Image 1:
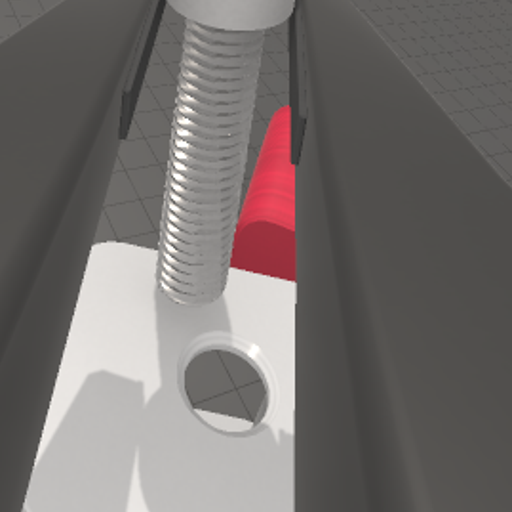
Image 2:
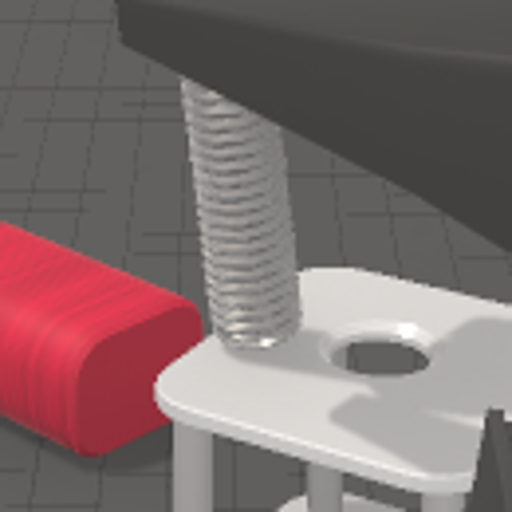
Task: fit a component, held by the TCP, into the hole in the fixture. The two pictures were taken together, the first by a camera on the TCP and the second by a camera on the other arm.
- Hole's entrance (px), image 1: (229, 380)
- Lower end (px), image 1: (191, 278)
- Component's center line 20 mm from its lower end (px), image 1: (204, 177)
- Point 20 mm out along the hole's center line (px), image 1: (267, 282)
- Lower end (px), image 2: (257, 325)
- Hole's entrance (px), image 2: (380, 347)
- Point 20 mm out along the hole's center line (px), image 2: (383, 203)
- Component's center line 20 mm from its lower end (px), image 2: (241, 189)
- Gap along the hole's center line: 2.6 mm
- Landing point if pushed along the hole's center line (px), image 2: (257, 344)
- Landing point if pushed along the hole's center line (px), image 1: (187, 290)
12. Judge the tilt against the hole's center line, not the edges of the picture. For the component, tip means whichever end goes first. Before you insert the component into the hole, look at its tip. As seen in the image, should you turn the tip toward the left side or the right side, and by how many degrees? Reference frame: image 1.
The left side, 8.7 degrees
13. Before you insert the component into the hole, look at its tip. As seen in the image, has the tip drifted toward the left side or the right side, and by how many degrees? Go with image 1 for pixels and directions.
The right side, 8.7 degrees
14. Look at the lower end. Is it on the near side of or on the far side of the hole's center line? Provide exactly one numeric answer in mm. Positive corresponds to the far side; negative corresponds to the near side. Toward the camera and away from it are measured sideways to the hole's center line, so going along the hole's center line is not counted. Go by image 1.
11.5
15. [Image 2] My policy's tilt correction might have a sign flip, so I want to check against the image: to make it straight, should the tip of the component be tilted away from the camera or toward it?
The tip should be tilted toward the camera.
